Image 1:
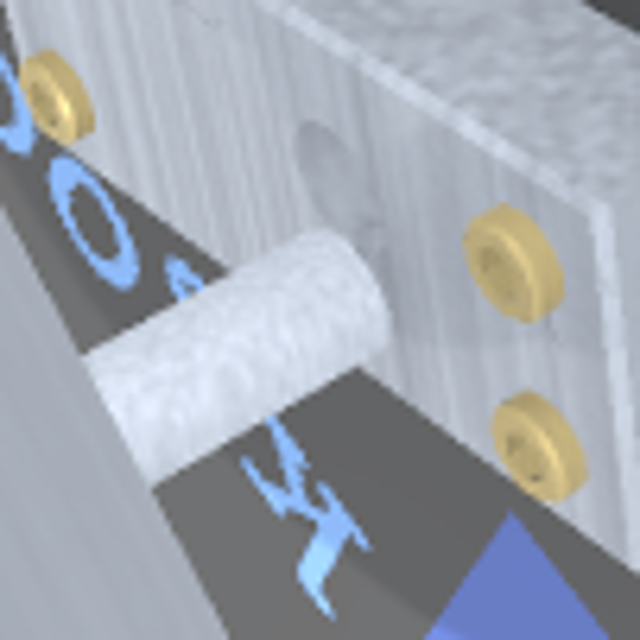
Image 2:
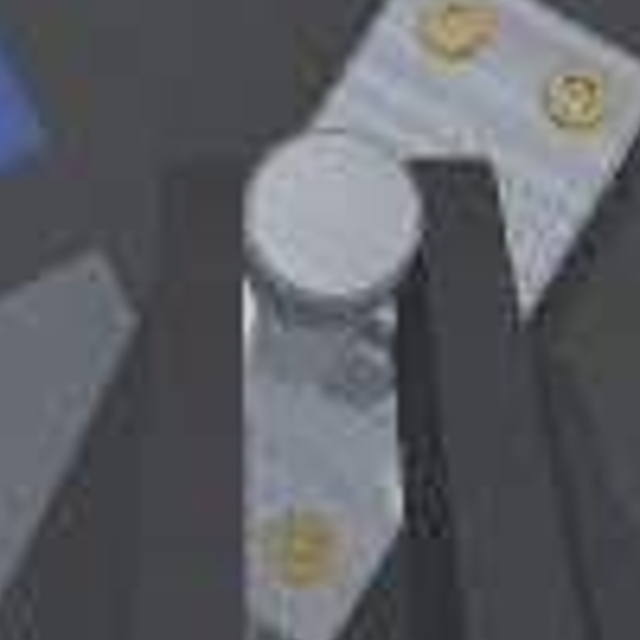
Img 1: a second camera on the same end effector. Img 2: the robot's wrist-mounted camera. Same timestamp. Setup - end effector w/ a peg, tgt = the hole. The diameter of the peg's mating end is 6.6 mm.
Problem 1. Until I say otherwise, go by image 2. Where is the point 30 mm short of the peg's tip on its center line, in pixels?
[325, 242]
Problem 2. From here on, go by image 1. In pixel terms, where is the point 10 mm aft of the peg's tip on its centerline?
[169, 391]
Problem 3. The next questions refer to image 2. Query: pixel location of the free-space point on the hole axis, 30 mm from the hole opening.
[389, 264]
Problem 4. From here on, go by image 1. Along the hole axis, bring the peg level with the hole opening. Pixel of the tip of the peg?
[373, 273]
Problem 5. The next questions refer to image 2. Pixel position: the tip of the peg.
[296, 343]
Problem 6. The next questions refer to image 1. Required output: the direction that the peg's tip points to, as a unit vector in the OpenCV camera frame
[0.74, -0.44, 0.51]
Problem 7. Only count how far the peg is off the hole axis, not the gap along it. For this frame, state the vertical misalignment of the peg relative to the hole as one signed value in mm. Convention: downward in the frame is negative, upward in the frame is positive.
-4.2 mm
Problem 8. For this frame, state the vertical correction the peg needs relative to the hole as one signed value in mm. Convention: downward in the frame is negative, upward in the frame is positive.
+4.2 mm
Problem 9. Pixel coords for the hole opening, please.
[340, 188]
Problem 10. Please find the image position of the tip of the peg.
[347, 289]
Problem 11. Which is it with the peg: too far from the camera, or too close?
Too far from the camera, 1.7 mm.
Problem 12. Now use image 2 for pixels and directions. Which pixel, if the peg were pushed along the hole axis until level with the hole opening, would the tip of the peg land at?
[295, 347]
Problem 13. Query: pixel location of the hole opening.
[356, 359]
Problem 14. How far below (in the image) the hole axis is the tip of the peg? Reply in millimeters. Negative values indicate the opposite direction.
-0.9
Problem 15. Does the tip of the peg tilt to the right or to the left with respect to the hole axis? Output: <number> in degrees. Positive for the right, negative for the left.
-1
